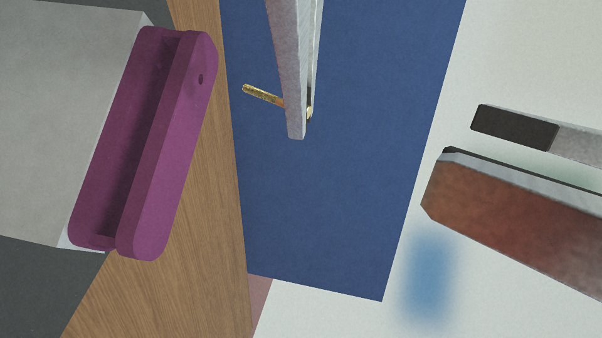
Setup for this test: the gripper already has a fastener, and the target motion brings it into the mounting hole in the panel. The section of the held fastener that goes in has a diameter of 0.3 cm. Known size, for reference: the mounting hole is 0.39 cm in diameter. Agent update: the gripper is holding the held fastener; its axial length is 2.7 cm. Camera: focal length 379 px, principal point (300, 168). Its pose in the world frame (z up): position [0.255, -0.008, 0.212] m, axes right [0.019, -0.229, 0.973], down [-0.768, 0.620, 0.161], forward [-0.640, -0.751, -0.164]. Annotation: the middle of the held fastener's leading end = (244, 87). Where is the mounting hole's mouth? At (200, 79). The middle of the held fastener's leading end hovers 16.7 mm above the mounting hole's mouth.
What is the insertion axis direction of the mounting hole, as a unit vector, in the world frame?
[0.00, 0.00, -1.00]

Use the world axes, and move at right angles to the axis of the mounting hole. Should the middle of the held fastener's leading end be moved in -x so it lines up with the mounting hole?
no

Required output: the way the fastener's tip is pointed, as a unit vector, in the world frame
[0.09, -0.29, -0.95]

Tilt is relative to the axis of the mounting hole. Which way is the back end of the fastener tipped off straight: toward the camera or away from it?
The back end is tipped toward the camera.

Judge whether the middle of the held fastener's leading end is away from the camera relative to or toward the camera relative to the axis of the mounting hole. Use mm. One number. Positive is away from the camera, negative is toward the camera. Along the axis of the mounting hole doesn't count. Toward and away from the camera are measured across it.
0.5

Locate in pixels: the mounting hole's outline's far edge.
(203, 79)

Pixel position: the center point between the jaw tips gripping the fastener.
(301, 126)

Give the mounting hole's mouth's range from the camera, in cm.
14.7 cm

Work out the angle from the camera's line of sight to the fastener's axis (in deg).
59 degrees

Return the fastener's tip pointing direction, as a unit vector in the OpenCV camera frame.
[-0.86, -0.40, 0.32]

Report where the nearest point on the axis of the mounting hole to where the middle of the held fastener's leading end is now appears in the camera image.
(244, 85)

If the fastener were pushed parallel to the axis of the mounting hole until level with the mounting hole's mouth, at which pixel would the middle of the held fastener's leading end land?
(201, 81)
